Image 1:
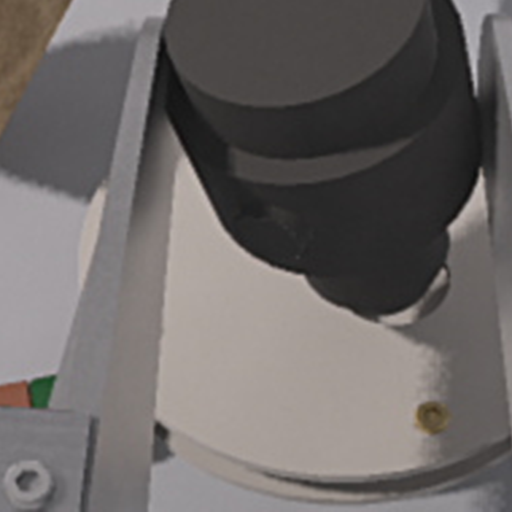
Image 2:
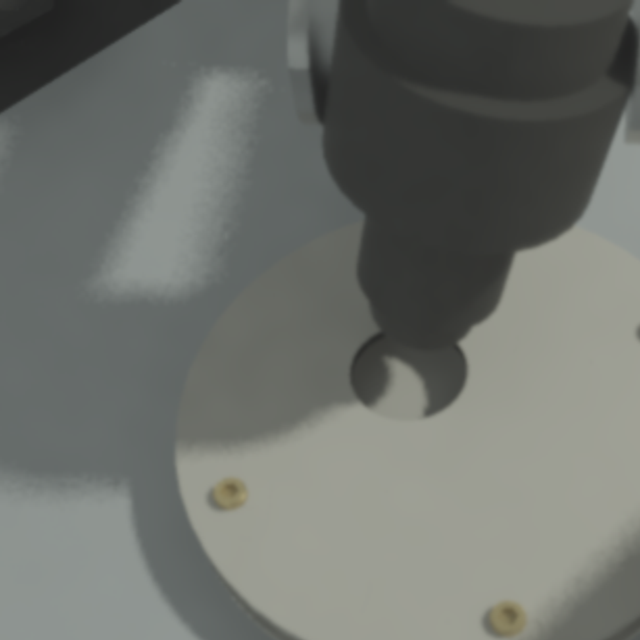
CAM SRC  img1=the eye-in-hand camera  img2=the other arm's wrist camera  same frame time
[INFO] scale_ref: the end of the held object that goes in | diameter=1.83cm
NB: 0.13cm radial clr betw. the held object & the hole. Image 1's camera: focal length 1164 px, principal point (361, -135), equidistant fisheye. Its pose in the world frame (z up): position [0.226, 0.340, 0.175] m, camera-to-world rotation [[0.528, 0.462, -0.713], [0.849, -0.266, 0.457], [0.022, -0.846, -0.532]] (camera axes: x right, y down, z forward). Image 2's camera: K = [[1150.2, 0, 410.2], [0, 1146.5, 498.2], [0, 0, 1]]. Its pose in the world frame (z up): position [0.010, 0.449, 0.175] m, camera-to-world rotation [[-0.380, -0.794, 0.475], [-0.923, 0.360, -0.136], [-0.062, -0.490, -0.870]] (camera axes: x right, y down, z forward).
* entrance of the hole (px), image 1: (390, 277)
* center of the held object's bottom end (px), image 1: (382, 271)
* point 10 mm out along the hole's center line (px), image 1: (393, 241)
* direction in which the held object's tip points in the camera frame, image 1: [0.18, 0.76, 0.62]
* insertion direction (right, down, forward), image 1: [-0.02, 0.85, 0.53]
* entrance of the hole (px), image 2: (408, 371)
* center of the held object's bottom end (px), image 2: (421, 312)
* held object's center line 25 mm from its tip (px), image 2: (448, 199)
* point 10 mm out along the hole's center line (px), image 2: (404, 336)
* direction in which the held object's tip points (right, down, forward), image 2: [-0.16, 0.56, 0.81]
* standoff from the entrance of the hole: 9 mm
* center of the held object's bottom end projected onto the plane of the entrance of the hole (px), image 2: (424, 345)
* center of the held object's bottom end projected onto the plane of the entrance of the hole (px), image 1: (380, 304)

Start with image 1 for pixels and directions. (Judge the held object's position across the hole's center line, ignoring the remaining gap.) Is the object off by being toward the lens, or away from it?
Toward the lens, 6 mm.

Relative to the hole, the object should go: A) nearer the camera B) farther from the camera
B

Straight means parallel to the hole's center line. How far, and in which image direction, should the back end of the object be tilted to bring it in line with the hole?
11.3° to the right

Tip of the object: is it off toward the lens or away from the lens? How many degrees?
Away from the lens, 7.9°

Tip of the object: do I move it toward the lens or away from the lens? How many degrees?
Toward the lens, 7.9°

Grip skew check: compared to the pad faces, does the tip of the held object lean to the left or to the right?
right
